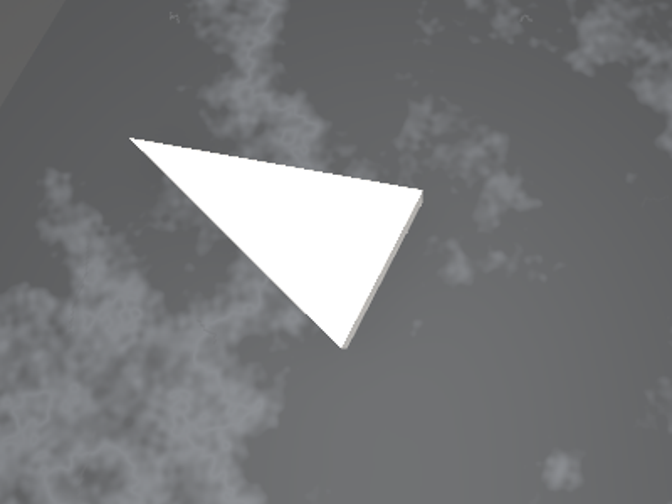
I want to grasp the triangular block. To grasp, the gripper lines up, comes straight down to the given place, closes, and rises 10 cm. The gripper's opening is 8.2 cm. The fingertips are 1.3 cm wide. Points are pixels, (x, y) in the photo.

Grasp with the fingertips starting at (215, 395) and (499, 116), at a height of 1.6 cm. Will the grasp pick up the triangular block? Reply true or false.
false
